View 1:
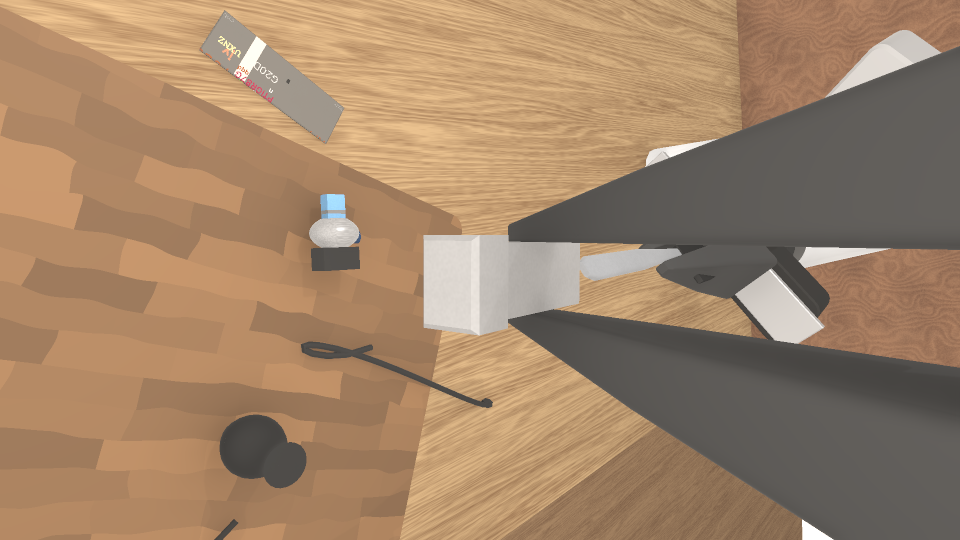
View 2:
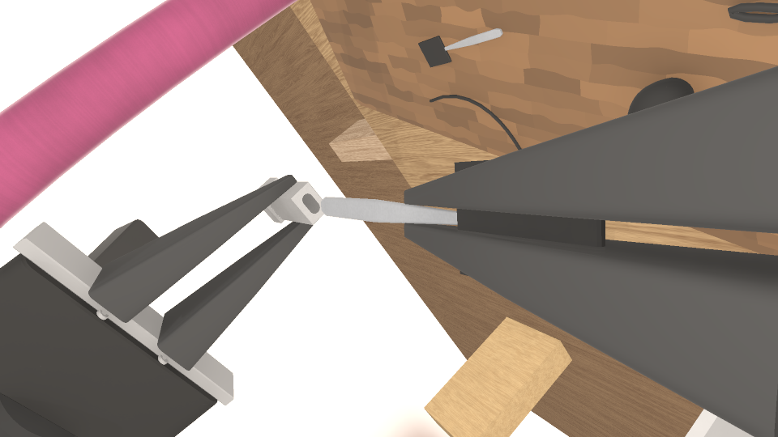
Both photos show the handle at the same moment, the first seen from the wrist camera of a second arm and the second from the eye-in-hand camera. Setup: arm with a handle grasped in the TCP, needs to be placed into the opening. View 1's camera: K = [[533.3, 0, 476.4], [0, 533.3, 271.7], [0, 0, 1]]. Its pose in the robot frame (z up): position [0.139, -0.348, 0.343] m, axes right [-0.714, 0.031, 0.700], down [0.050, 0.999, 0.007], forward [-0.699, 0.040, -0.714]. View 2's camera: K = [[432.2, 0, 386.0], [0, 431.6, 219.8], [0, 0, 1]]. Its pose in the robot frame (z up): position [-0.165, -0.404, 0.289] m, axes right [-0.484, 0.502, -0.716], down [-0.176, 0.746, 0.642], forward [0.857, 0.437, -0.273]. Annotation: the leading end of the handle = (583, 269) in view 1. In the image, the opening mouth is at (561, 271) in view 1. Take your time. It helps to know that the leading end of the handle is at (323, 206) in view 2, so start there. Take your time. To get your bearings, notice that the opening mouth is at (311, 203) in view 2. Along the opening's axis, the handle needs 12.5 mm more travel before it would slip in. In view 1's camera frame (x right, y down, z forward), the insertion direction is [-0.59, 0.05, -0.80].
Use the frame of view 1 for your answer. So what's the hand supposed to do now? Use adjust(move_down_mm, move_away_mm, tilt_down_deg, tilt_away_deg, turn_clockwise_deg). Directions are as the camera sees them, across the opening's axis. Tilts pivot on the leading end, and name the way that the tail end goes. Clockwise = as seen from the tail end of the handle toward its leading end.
adjust(-0.1, 0.7, 2, 2, -37)
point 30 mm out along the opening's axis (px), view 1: (605, 266)
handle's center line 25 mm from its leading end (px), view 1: (619, 263)
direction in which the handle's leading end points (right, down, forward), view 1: [-0.62, 0.09, -0.78]
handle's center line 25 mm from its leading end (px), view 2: (351, 208)
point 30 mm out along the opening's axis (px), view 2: (345, 206)
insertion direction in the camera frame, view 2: [-0.59, -0.07, 0.80]
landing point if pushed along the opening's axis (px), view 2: (310, 204)
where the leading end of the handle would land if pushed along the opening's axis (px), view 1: (563, 271)
